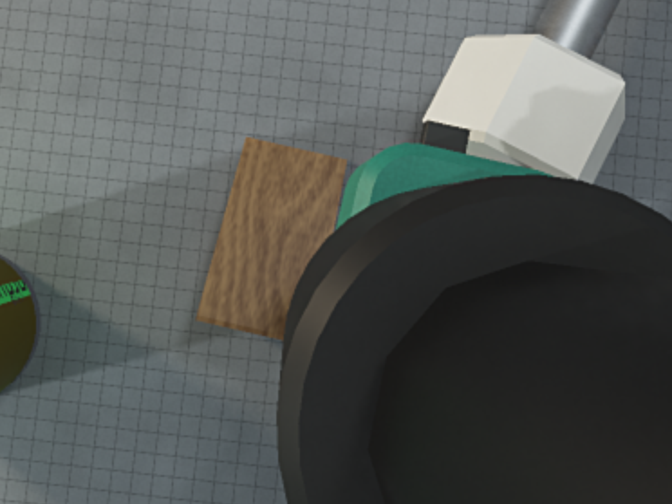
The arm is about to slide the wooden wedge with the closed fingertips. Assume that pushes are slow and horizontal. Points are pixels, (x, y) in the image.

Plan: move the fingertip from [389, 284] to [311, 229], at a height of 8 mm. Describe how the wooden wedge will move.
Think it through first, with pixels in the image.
In the image, it goes mostly left.
The center of mass is at [270, 258].
The push's line passes above the center of mass.
Pushing left, above the center of mass, turns it counterclockwise.
Answer: It slides, and turns counterclockwise by about 20° (seen from above).
